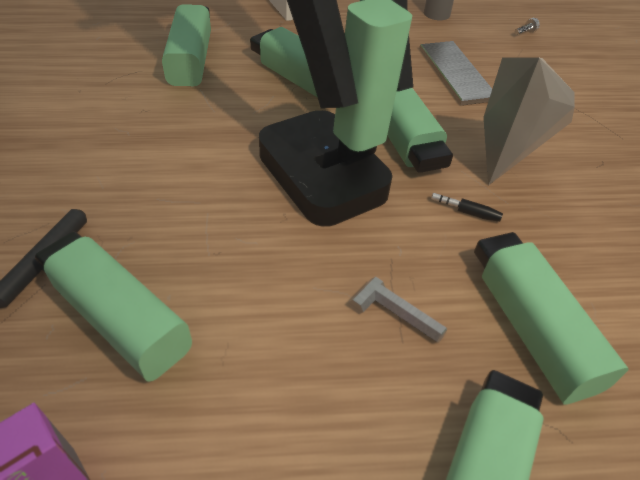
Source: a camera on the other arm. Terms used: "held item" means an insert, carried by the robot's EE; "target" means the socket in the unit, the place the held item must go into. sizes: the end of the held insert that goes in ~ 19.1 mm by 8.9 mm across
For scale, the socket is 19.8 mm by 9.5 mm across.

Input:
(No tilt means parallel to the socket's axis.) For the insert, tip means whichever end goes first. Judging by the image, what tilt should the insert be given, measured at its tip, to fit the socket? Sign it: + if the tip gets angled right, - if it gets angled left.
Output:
2°
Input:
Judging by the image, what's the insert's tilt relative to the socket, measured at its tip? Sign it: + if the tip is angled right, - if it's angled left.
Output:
-2°
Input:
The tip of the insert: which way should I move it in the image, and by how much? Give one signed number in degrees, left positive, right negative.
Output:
-2°
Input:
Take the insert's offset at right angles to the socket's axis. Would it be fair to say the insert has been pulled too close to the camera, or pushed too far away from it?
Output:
pushed
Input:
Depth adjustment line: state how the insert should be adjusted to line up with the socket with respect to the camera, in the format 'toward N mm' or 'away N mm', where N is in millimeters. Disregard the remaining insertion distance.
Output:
toward 1.7 mm
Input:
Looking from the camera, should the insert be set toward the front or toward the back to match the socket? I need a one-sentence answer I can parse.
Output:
It should be set toward the front.
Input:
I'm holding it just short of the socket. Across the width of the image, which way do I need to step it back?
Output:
To the left.
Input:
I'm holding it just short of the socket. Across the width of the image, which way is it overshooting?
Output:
To the right.
